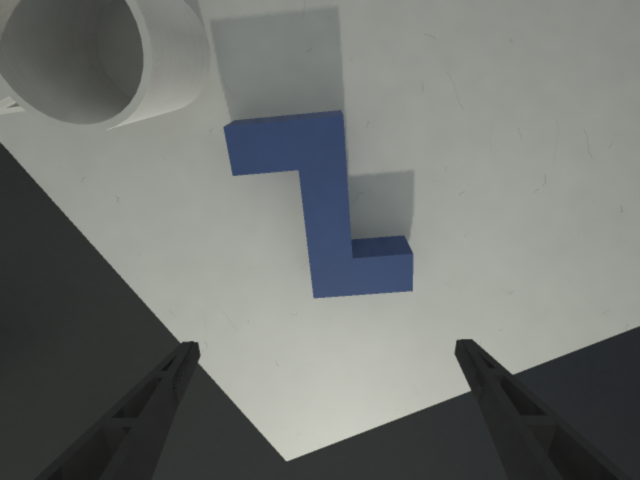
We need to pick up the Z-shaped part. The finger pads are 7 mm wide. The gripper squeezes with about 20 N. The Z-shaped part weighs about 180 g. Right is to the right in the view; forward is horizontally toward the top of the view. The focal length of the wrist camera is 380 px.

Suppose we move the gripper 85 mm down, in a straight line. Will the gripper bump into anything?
No.

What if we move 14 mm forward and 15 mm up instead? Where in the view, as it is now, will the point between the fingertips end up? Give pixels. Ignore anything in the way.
(327, 345)

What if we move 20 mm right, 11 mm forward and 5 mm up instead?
(382, 333)

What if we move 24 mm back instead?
(326, 393)

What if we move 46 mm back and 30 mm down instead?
(325, 379)
